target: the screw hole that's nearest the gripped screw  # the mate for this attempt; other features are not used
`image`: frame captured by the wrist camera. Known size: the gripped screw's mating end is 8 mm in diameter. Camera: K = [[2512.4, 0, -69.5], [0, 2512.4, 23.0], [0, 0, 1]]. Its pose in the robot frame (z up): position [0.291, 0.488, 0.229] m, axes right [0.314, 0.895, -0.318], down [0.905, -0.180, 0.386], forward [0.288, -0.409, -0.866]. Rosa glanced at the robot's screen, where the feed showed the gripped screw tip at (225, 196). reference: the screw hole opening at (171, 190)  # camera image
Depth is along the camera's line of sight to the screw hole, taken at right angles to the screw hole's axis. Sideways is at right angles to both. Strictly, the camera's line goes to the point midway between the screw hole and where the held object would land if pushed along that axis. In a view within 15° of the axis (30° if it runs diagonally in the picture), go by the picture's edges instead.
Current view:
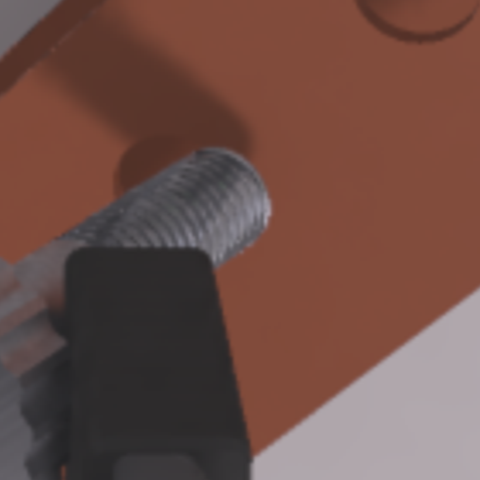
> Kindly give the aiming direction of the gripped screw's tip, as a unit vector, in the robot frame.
[0.16, 0.25, -0.95]
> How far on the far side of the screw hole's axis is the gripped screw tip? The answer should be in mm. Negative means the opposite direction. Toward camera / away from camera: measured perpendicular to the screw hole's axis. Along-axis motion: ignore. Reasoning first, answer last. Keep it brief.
Tip at (225, 196), screw hole at (171, 190)
Gap along the axis ≈ 3.2 mm
Pushed straight in, it lands at (234, 176)
Its miss has a component of 41.2 px closer to the camera
Scale that way ≈ 11.68 px/mm
Offset = 41.2 / 11.68 = 3.5 mm
Answer: -3.5
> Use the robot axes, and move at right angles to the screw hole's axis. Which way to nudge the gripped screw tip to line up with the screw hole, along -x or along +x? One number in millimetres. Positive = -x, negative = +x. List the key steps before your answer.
Move right ≈ -3.7 mm, along [0.65, 0.76, 0.00]
Move farther from the camera ≈ 3.5 mm, along [0.76, -0.65, 0.00]
x: -3.7 × 0.65 + 3.5 × 0.76 = 0.3 mm
Answer: -0.3
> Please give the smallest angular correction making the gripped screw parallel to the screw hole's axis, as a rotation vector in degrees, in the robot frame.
[-15, 9, 0]
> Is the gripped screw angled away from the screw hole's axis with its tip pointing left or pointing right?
Right
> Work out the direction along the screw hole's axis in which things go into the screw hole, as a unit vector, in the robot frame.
[0.00, 0.00, -1.00]
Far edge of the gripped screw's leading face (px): (205, 235)
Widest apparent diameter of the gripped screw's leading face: 106 px
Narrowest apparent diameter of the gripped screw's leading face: 85 px
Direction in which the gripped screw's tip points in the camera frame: [0.58, -0.27, 0.77]
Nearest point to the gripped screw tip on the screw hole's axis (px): (161, 210)
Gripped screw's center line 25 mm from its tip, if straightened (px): (140, 369)
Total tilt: 17°
